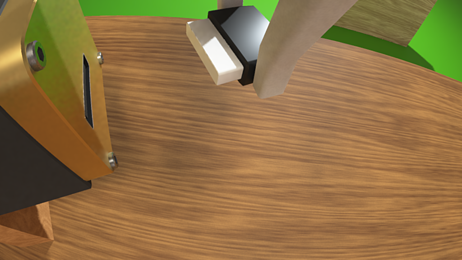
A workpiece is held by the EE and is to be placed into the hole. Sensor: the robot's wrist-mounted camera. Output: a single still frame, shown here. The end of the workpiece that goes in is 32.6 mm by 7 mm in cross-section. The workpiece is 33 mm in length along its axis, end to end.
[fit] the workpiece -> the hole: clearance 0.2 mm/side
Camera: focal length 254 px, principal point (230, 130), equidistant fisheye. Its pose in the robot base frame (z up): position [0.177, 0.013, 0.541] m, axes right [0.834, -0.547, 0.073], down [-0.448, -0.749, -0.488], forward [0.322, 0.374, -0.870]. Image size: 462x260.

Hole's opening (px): (86, 88)
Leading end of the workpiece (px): (200, 51)
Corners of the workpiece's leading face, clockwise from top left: (186, 21), (218, 73), (217, 86), (185, 34)
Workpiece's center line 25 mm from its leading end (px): (255, 39)
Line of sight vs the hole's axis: 76°
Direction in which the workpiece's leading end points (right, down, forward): [-0.88, 0.32, -0.34]
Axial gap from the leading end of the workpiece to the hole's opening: 46 mm
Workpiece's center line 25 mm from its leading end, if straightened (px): (258, 39)
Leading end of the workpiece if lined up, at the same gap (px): (201, 54)
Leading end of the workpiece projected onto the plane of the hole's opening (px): (86, 84)

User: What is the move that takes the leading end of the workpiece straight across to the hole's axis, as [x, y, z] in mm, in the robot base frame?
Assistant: [-0.4, -2.0, 0.1]

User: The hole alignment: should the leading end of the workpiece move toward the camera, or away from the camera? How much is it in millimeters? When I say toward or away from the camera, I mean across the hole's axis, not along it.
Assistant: Toward, 2 mm

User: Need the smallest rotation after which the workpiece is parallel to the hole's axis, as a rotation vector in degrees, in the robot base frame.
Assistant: [-1, -4, -5]

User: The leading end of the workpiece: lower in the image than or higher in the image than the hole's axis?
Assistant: Higher

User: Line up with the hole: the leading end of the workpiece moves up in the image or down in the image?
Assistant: Down

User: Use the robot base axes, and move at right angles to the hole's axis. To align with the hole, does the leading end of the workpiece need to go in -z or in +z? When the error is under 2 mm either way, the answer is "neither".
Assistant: neither

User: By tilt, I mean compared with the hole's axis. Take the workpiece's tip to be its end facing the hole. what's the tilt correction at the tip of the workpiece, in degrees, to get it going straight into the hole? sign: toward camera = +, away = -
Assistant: -6°

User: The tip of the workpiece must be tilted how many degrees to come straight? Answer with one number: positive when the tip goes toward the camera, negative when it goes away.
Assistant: -6°
